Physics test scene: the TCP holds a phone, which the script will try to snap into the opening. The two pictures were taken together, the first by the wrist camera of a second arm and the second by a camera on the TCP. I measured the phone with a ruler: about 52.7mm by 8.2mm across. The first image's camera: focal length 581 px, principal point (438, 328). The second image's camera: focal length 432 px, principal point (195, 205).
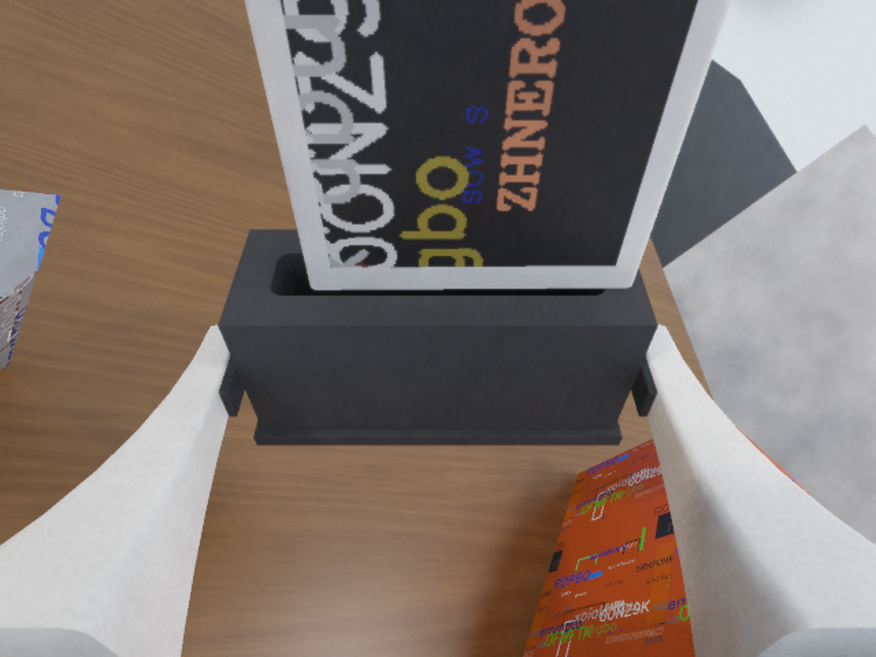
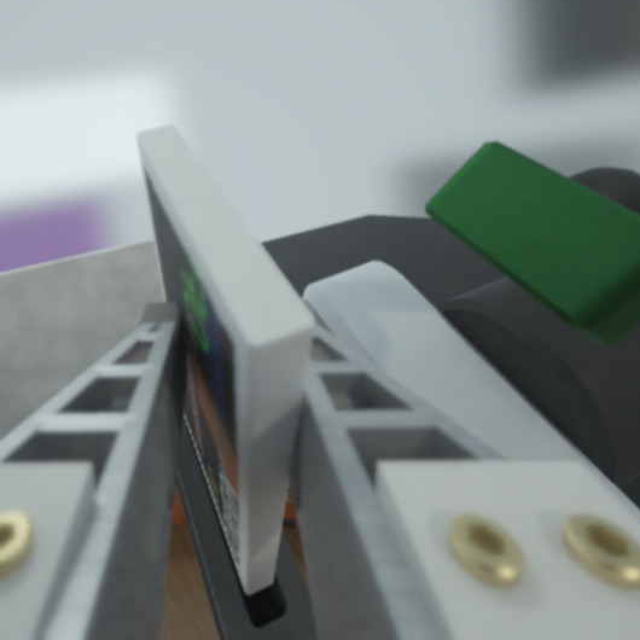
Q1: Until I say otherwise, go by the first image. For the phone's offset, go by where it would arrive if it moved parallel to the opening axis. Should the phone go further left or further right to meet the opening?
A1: left

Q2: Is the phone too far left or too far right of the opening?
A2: right

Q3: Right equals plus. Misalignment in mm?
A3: 5.5 mm

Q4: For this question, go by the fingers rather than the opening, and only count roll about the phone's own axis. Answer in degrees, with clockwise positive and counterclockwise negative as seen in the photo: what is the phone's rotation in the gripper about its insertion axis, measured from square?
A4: -21°

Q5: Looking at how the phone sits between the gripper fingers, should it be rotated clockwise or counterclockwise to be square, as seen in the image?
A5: Clockwise

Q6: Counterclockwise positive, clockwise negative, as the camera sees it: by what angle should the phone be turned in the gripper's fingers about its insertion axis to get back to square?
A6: -21°
